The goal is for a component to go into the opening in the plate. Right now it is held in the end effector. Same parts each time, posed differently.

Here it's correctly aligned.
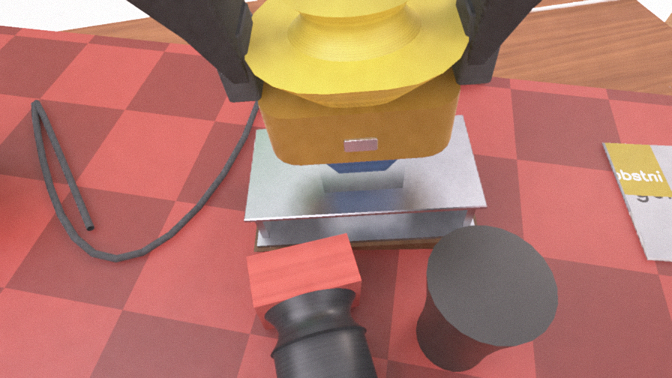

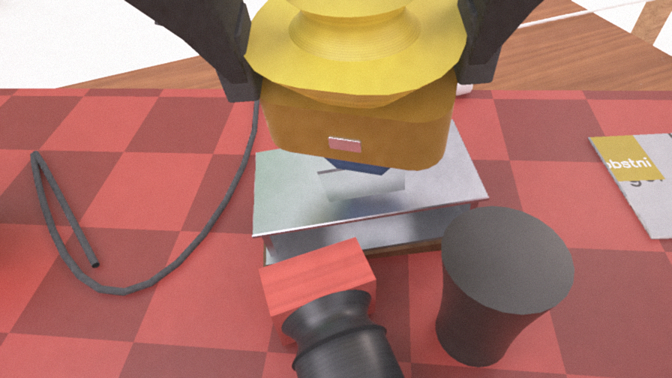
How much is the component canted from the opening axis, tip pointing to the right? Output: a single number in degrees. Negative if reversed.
-2.2

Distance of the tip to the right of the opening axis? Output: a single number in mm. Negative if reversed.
0.0

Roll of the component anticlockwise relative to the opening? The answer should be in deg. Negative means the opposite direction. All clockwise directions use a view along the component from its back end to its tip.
-21.8

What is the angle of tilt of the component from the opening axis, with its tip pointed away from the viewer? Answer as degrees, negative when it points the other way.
+6.4

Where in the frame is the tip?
[361, 162]

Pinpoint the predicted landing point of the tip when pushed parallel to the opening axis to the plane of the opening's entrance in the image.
[364, 181]

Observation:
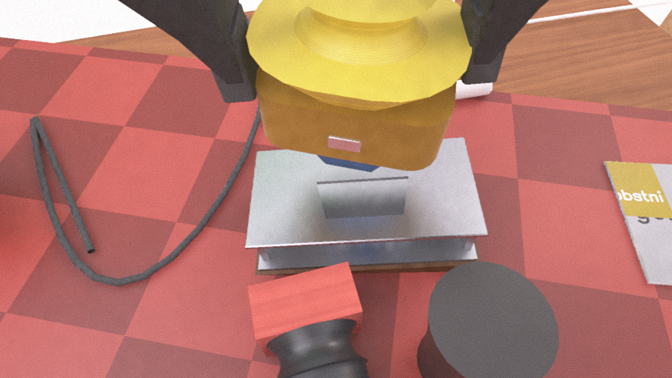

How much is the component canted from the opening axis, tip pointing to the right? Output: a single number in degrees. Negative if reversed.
-5.9

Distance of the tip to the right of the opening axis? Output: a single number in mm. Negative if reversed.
-3.6

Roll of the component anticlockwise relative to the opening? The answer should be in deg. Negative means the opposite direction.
-12.9

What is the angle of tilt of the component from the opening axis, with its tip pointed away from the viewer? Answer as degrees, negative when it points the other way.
+1.9

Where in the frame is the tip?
[350, 158]

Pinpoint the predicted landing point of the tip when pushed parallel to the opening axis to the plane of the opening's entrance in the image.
[352, 176]
